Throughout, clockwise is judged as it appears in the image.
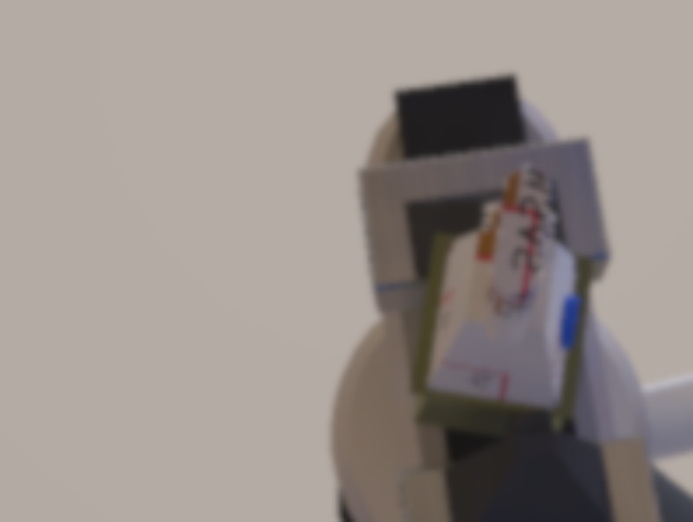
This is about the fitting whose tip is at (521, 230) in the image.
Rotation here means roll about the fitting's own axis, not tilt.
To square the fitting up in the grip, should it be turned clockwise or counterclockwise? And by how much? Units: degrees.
17° counterclockwise
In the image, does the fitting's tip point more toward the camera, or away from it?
Toward
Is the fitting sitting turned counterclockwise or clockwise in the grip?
Clockwise
